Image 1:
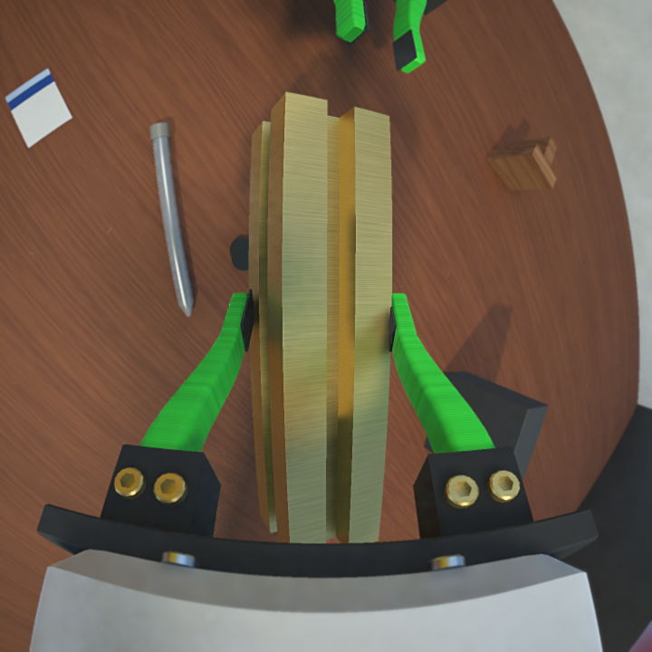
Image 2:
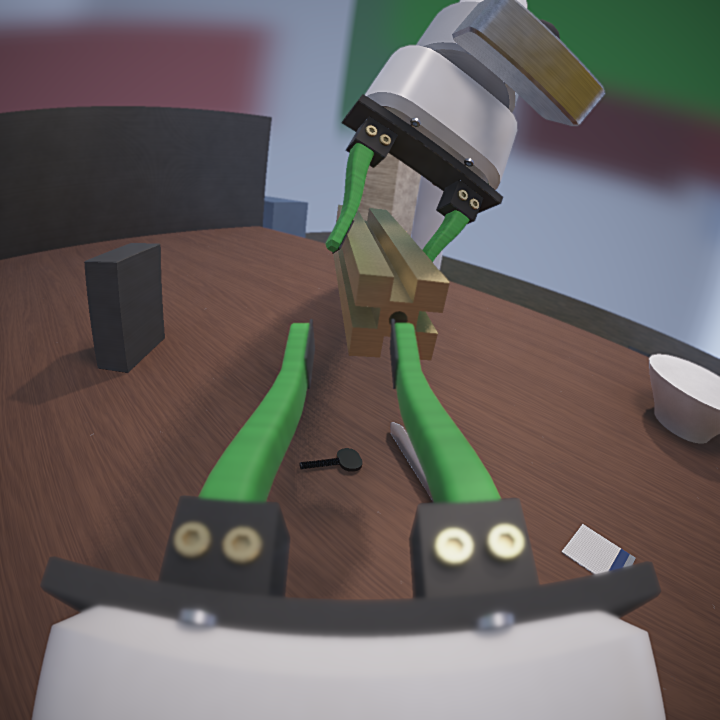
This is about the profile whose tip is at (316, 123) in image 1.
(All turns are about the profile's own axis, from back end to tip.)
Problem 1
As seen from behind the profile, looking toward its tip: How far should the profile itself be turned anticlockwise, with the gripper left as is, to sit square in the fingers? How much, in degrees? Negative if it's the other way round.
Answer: 26

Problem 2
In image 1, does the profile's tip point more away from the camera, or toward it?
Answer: away

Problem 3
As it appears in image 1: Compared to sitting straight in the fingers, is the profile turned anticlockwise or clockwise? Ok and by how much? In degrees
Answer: clockwise, 26°
